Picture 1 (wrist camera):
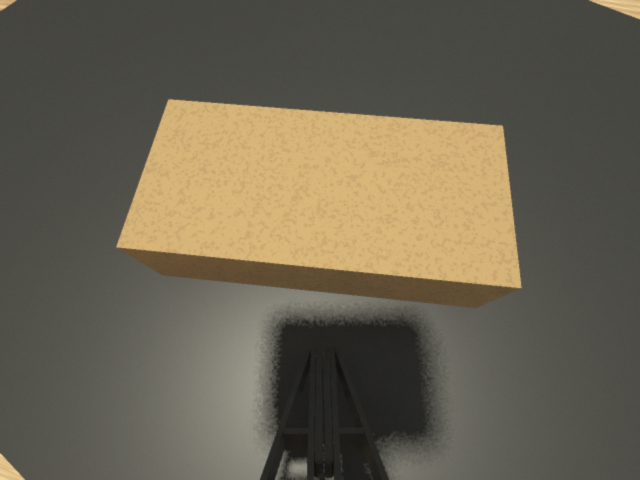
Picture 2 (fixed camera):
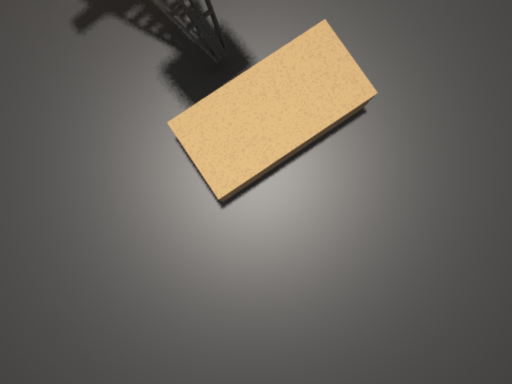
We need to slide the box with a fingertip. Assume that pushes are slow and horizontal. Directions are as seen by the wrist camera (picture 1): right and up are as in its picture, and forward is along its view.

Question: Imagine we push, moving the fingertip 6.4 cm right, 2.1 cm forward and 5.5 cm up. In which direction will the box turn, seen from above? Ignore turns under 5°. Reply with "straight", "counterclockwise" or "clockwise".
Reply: counterclockwise
